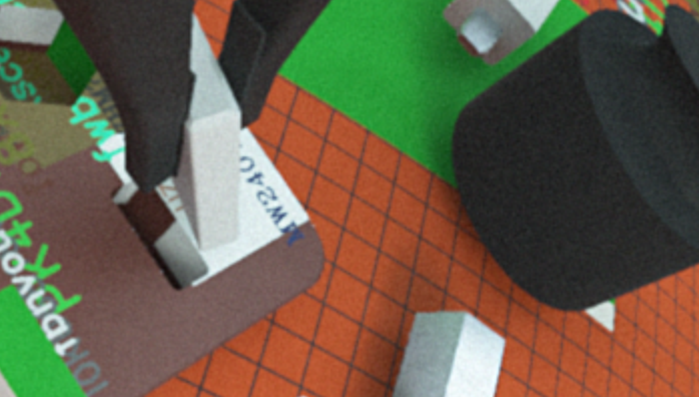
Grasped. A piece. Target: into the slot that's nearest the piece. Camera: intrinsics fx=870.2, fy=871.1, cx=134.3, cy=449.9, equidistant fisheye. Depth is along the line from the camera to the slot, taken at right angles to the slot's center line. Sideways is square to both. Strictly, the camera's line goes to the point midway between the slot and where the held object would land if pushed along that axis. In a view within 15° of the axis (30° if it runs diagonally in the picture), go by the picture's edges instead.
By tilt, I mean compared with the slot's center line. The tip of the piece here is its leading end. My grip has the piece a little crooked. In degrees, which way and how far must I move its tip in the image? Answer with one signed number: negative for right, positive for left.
19°
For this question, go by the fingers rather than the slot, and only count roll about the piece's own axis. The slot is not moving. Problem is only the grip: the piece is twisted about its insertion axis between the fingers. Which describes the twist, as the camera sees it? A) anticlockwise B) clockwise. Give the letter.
B
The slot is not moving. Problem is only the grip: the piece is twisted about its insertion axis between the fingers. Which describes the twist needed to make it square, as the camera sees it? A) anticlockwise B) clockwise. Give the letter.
A
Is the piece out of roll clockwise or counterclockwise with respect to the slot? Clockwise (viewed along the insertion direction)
clockwise
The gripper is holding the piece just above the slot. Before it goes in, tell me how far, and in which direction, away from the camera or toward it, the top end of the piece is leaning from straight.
20 degrees, toward the camera
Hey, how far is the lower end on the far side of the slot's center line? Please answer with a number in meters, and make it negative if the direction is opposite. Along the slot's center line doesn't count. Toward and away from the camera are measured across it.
+0.007
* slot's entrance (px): (160, 232)
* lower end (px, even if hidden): (201, 200)
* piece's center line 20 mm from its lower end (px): (196, 141)
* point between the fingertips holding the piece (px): (191, 145)
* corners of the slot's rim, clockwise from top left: (107, 192), (146, 173), (212, 272), (175, 293)
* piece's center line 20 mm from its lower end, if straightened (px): (259, 142)
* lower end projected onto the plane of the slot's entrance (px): (190, 210)
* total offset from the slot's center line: 0.008 m
